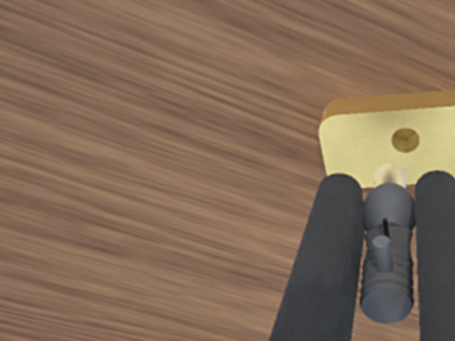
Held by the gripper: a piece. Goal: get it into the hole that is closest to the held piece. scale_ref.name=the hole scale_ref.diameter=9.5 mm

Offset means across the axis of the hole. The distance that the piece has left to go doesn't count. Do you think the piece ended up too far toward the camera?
No
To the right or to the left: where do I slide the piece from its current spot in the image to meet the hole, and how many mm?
To the right, 4.7 mm
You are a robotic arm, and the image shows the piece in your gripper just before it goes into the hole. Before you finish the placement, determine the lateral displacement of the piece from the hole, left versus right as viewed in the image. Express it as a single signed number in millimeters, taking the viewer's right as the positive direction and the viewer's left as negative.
-4.7 mm
